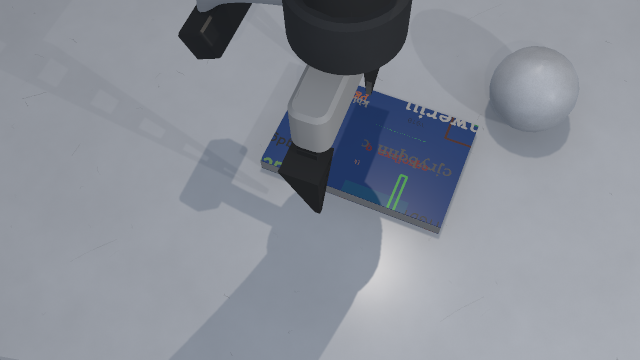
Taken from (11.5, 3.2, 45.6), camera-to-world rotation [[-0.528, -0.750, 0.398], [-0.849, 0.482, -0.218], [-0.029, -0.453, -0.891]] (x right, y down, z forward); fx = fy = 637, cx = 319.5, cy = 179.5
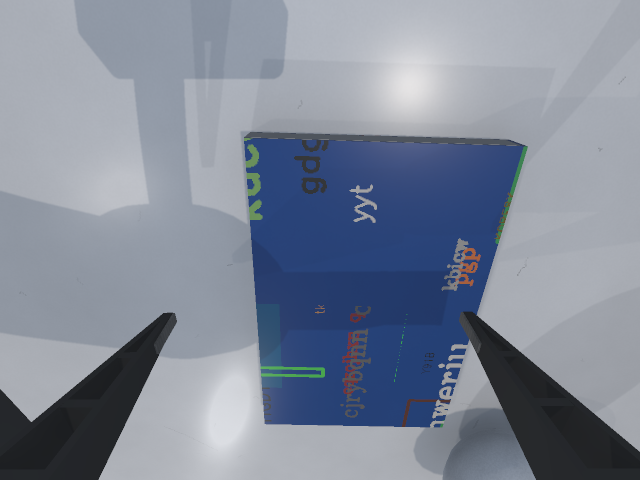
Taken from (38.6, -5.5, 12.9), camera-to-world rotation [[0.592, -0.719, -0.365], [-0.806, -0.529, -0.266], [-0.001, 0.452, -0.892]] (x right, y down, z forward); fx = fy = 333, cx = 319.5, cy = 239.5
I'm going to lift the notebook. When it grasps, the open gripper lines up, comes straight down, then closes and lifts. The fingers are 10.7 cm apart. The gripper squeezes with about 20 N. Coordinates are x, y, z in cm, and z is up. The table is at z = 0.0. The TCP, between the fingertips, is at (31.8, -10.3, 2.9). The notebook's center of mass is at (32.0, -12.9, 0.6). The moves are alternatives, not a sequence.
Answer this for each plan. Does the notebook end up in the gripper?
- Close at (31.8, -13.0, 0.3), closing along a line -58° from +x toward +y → Yes.
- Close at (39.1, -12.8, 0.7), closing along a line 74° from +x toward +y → No.
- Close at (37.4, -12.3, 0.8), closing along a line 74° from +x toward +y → No.
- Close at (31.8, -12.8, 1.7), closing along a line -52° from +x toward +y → No.
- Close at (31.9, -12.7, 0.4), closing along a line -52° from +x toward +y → Yes.
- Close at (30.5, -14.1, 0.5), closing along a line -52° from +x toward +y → Yes.
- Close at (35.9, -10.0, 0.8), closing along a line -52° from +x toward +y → Yes.
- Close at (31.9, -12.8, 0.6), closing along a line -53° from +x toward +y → Yes.
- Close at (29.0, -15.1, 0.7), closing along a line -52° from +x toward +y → Yes.
